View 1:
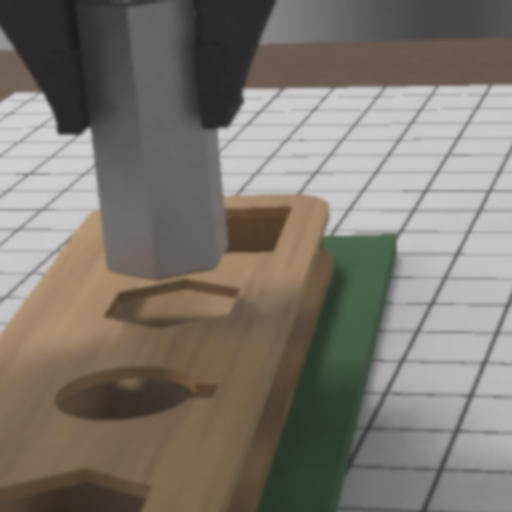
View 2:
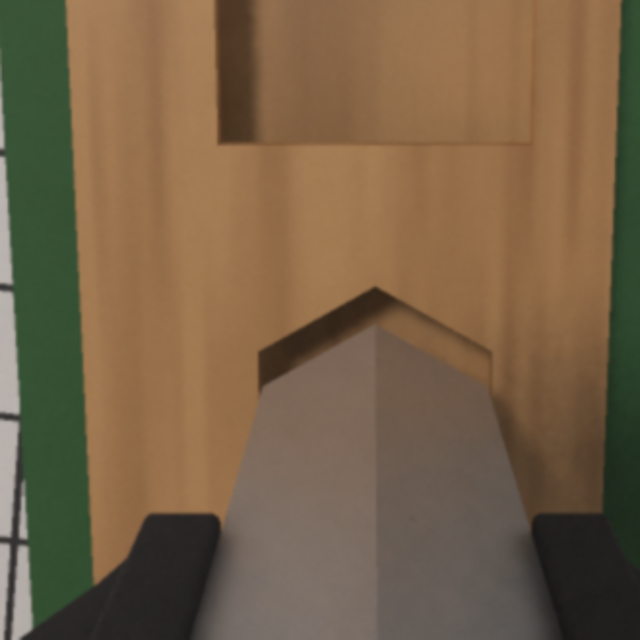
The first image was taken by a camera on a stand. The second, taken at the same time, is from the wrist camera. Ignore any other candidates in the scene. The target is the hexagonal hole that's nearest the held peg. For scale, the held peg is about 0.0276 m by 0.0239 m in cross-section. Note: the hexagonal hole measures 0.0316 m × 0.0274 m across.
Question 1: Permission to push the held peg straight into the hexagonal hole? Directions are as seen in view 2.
Yes. It's lined up and straight, so slide it straight in.
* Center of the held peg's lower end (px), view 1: [168, 261]
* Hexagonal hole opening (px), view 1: [172, 302]
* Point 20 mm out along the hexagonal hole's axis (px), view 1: [162, 213]
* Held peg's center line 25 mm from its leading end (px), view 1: [156, 147]
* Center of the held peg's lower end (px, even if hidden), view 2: [374, 443]
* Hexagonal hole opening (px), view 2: [375, 416]
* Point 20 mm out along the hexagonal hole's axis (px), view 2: [375, 495]
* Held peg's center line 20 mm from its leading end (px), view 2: [375, 537]
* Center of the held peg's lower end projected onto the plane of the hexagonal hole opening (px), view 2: [375, 411]
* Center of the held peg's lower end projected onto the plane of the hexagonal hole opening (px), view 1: [172, 301]
